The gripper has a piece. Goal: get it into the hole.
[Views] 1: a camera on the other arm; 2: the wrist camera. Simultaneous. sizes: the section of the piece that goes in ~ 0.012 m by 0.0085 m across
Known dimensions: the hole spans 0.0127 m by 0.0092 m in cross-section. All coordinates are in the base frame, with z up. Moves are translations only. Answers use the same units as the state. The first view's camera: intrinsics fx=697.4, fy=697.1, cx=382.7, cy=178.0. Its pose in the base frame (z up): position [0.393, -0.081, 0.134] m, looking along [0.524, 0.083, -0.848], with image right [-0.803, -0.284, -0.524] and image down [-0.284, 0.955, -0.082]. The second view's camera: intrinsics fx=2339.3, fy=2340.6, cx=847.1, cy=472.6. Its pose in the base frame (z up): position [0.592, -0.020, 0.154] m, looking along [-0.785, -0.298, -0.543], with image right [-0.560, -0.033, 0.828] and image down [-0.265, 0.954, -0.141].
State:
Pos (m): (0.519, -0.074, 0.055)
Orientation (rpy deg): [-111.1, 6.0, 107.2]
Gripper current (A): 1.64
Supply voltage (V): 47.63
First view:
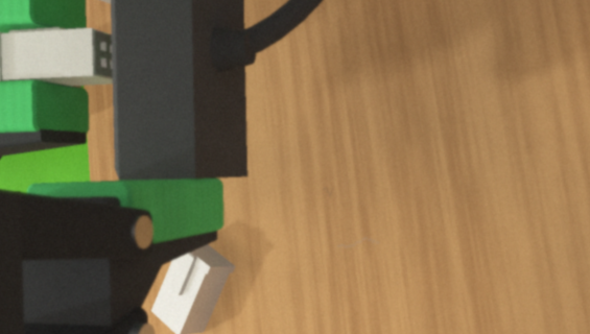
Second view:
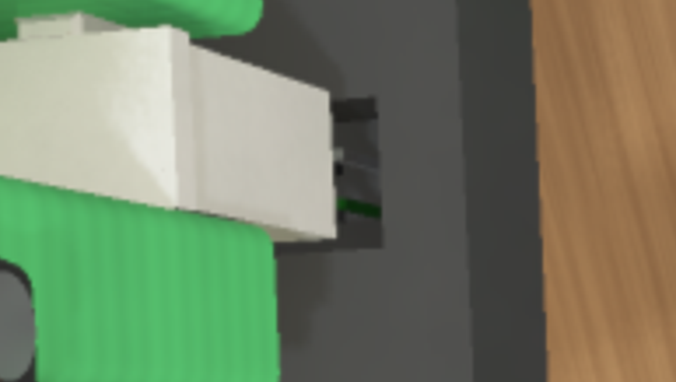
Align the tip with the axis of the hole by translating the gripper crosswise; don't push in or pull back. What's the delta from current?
(0.000, 0.000, 0.000)
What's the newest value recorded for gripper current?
1.64 A
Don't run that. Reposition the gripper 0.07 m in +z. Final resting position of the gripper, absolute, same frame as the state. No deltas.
(0.519, -0.074, 0.125)
